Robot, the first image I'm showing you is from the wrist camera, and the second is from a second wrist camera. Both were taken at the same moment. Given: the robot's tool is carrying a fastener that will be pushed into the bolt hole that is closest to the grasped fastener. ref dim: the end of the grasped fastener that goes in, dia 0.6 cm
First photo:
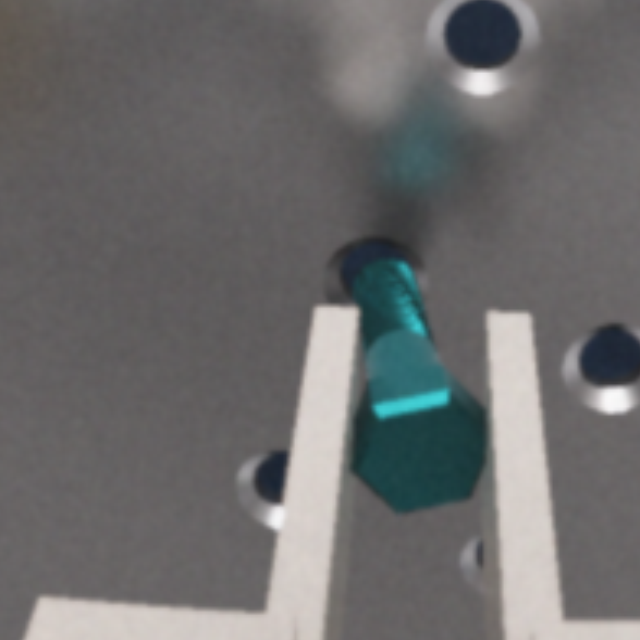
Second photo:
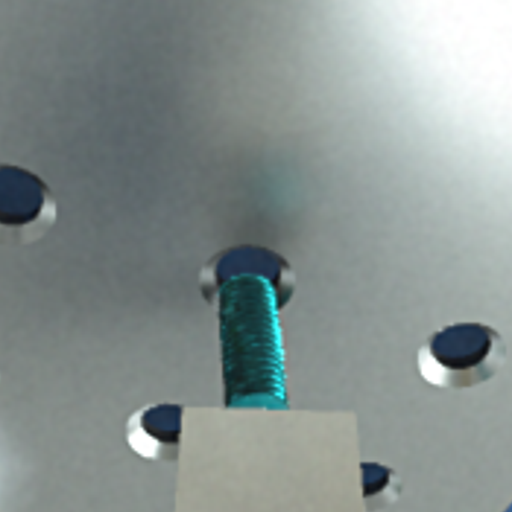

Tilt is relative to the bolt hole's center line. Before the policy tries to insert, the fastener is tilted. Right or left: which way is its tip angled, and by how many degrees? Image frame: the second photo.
Left, 4.6 degrees
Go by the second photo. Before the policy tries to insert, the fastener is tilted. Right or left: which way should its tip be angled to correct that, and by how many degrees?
Right, 4.6 degrees
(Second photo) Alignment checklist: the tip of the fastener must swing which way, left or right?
right
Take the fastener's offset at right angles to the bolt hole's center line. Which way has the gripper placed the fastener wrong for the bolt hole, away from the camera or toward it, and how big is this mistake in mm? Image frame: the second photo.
Away from the camera, 0.9 mm.
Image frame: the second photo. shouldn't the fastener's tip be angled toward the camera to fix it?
no
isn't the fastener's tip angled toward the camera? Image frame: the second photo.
yes
